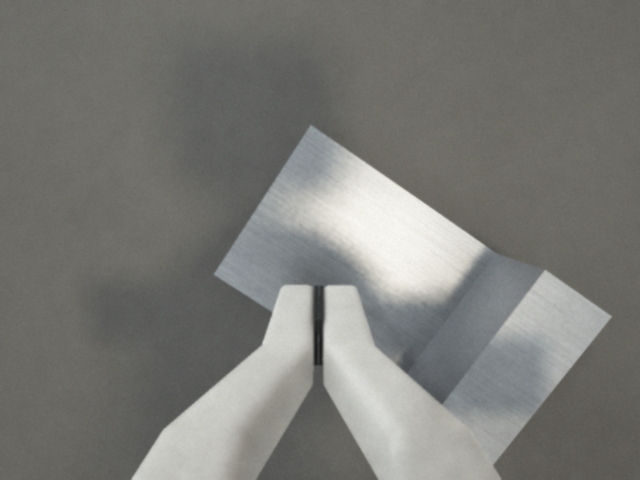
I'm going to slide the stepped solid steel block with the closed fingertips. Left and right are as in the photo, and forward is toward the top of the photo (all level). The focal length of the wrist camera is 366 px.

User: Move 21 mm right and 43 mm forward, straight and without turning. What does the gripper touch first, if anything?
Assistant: Nothing

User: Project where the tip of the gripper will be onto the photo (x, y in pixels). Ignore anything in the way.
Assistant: (394, 155)
